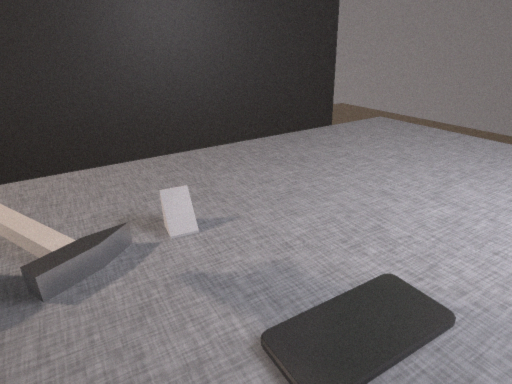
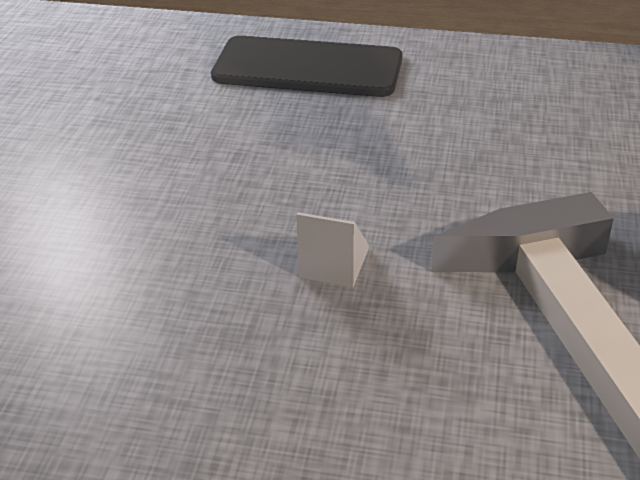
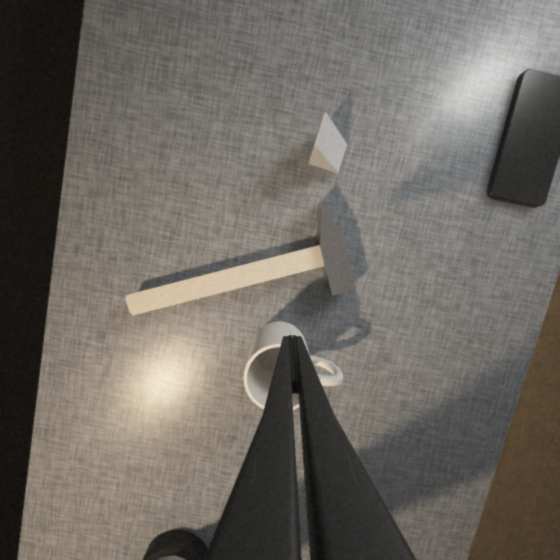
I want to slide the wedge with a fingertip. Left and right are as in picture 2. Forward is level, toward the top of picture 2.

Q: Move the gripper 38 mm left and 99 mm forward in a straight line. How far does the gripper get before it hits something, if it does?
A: All the way
